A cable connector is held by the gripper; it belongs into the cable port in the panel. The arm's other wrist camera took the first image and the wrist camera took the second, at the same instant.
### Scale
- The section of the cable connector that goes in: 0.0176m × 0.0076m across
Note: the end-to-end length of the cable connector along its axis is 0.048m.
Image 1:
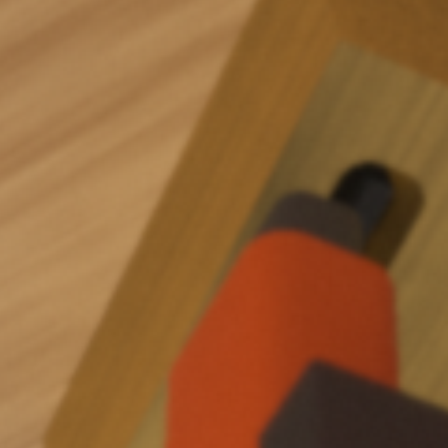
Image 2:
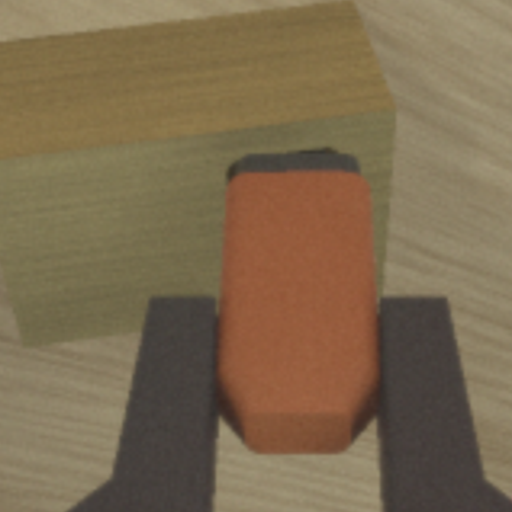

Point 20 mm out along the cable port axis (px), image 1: (373, 382)
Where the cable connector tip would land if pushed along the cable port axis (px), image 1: (270, 221)
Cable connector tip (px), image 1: (279, 276)

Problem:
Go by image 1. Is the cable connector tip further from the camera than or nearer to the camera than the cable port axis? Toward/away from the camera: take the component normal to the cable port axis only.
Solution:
Nearer
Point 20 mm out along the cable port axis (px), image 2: (309, 262)
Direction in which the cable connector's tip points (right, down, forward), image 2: [0.02, -0.79, 0.62]
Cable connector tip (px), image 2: (298, 173)
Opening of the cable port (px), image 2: (284, 174)
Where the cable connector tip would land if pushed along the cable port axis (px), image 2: (286, 133)
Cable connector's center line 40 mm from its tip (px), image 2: (297, 382)
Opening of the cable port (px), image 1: (345, 257)

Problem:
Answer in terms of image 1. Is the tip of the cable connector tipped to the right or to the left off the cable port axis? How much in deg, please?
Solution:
Right, 7°

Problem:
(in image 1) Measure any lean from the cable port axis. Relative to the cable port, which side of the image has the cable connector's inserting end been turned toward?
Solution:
Right

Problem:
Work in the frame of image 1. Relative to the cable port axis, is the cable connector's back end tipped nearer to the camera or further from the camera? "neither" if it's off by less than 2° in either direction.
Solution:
Further

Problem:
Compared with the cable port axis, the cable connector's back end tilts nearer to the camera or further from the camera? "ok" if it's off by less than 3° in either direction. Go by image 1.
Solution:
Further
